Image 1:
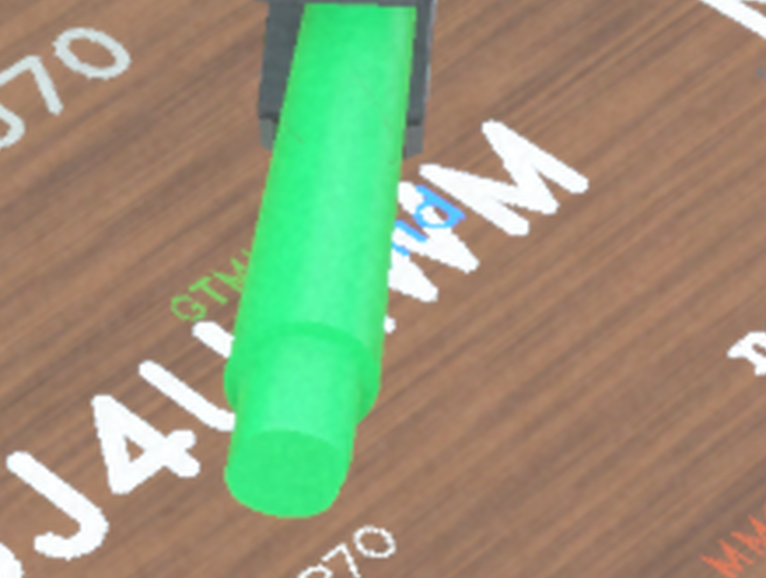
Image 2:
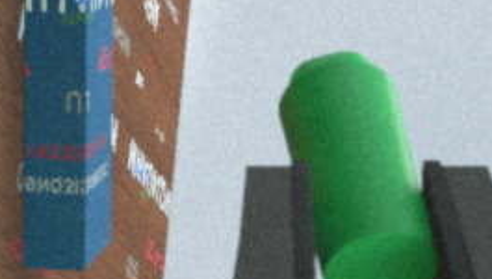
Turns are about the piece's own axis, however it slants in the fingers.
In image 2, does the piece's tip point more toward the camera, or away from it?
Away
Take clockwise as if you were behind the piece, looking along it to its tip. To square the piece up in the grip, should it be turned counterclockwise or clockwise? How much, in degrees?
Clockwise, 14 deg
